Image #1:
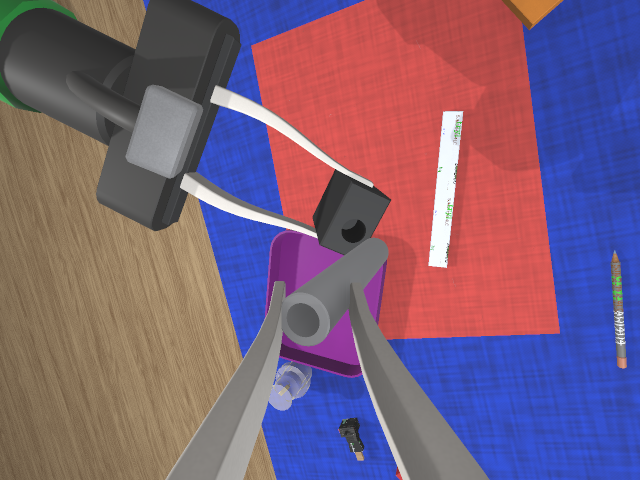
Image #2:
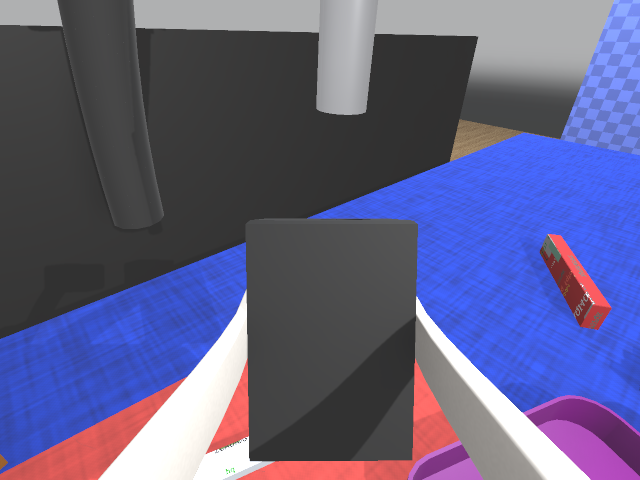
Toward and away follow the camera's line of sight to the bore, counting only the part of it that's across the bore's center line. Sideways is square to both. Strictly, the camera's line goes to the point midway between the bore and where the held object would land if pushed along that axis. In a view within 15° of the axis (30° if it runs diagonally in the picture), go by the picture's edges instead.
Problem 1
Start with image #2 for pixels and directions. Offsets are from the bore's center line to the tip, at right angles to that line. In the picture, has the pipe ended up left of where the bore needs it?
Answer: Yes
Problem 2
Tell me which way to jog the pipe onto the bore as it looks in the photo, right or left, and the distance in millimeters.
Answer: Right, 1.7 millimeters
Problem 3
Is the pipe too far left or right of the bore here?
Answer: left
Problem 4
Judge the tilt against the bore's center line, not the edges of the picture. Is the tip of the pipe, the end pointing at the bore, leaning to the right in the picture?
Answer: No
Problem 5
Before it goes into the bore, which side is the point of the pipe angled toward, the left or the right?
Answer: It's angled toward the left.
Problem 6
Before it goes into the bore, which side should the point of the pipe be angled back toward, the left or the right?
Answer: It should be angled back toward the right.
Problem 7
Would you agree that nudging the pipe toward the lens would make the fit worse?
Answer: No
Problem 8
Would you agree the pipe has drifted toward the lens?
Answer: No
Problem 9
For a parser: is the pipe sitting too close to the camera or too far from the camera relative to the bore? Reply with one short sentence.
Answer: It is too far from the camera.
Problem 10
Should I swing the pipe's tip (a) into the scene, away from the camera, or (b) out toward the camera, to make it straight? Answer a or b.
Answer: b
